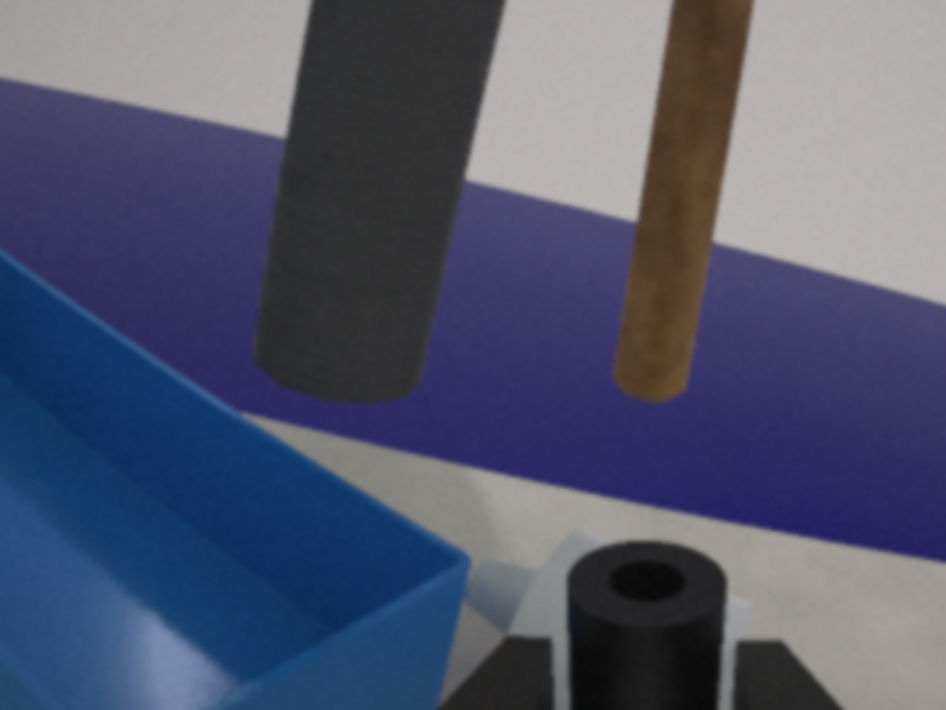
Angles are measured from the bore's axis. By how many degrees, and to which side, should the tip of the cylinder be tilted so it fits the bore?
8° to the right
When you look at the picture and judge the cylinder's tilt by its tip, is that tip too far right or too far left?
The tip is too far left.
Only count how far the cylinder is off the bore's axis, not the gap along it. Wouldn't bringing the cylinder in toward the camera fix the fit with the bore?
Yes
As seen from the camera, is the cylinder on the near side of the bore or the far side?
far
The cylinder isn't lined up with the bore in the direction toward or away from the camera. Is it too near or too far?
Too far
